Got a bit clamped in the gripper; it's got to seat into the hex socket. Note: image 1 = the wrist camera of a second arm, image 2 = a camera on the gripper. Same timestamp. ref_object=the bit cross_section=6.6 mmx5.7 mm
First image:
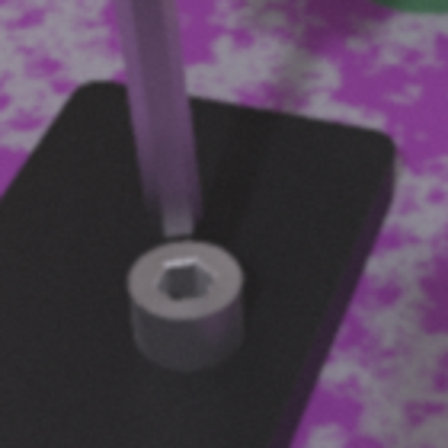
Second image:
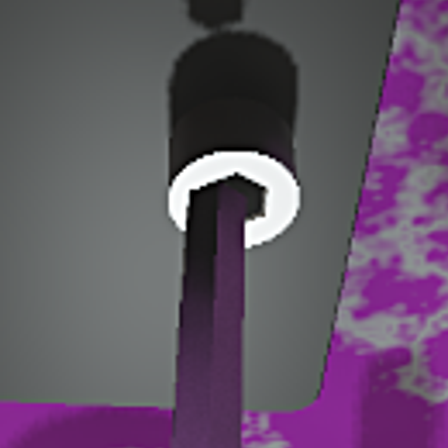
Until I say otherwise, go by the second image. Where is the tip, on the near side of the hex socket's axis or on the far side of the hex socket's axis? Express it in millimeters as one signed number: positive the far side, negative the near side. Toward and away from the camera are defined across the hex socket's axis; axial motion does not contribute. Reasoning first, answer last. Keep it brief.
The second image: tip at (215, 203), hex socket at (233, 200)
The first image: tip at (176, 221), hex socket at (185, 279)
Let g be the gap along the axis, d the offset away from the second image's camera, and s the offset to the right in the second image
s ≈ -1.9 mm
In the second image it looks 0.1 mm out along the axis: 0.67 g + 0.74 d + 0.01 s = 0.1
In the first image it looks 7.0 mm out along the axis: 0.74 g - 0.65 d - 0.19 s = 7.0
Solving: g = 5.1 mm, d = -4.4 mm
=> -4.4
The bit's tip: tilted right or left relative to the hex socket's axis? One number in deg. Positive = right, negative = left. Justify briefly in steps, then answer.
Tip at (215, 203)
30 mm back along its center line: (205, 442)
If it were straight, that would be at (225, 442)
The difference has a component of 19.2 px left
At about 11.92 px/mm, that's 19.2 / 11.92 = 1.6 mm
Its back end leans asin(1.6 / 30) = 3° that way, so its tip points right
=> +3
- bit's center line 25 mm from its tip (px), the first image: (151, 44)
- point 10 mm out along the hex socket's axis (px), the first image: (180, 216)
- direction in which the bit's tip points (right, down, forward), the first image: [0.08, 0.68, 0.73]
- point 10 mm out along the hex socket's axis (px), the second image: (237, 268)
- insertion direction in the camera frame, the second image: [0.00, -0.67, 0.74]
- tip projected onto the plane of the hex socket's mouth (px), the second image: (214, 169)
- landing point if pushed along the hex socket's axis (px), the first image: (178, 253)
